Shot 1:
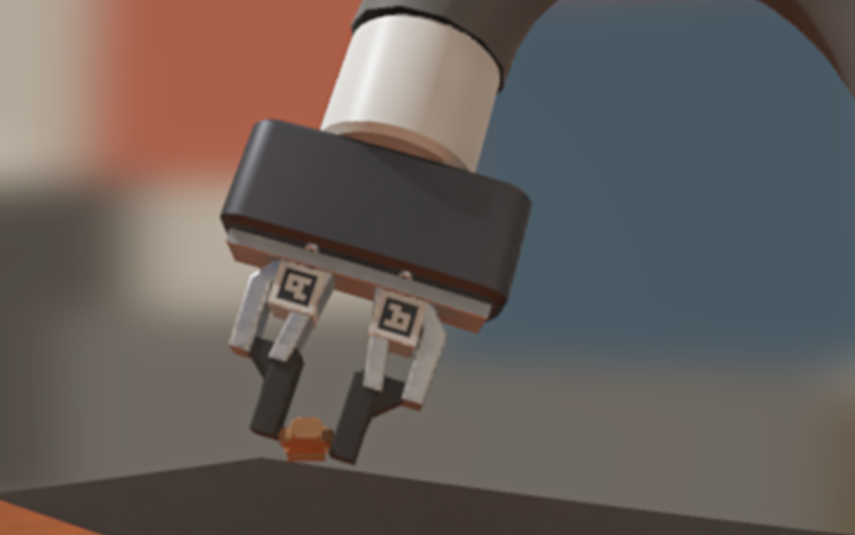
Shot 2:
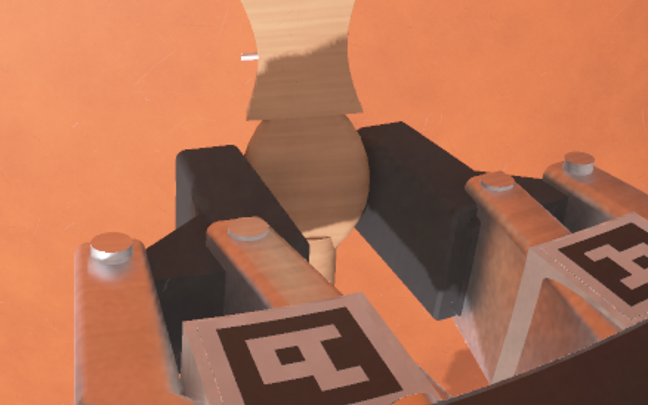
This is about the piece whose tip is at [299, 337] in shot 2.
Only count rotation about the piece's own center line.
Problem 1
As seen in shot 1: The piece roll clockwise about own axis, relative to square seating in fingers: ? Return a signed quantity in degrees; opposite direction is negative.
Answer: -17.9
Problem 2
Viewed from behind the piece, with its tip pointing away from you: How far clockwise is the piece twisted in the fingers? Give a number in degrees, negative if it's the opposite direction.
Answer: 17.9
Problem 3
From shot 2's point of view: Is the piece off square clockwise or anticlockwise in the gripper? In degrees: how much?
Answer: Clockwise, 17.9 deg
